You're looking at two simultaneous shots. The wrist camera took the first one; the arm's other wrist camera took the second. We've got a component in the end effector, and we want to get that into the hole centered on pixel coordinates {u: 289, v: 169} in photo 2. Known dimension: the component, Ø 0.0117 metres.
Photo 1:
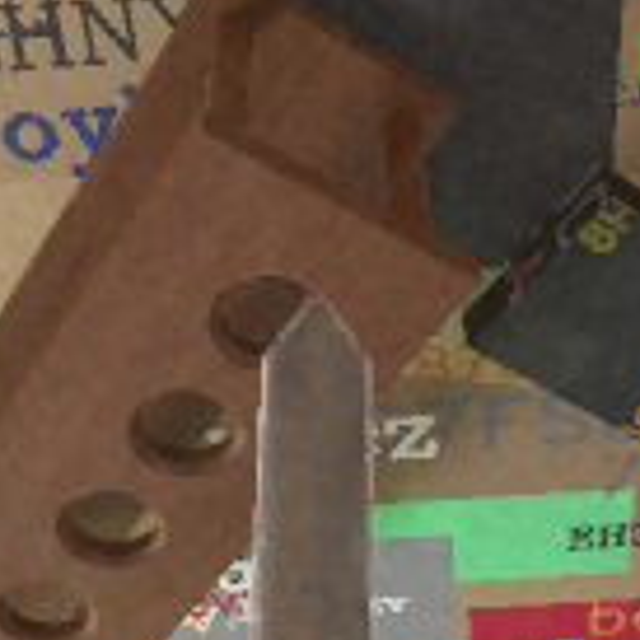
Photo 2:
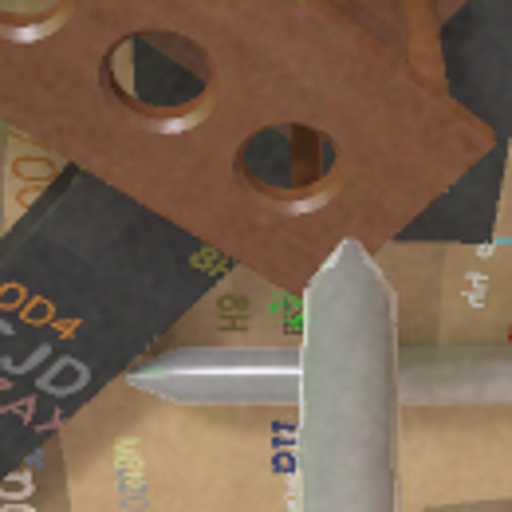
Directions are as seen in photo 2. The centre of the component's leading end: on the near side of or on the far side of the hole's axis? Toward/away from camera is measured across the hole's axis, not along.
far side
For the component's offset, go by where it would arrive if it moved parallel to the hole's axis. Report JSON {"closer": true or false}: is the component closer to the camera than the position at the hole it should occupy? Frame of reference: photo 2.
{"closer": false}
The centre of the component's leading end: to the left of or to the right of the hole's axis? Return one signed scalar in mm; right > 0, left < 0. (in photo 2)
+8
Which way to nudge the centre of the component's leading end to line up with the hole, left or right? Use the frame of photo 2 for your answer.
left
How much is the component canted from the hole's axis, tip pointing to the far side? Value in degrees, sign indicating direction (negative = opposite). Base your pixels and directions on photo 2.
+0.8
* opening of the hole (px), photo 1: [270, 324]
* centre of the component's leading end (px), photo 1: [317, 306]
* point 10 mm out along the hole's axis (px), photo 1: [269, 378]
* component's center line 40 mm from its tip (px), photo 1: [314, 578]
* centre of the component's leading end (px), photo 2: [350, 246]
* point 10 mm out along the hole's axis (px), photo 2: [289, 217]
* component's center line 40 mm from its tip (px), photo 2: [348, 476]
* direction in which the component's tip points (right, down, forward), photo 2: [0.00, -0.72, 0.69]
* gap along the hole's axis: 8 mm
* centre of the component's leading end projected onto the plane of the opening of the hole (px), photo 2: [348, 208]
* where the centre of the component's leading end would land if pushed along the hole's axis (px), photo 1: [317, 264]
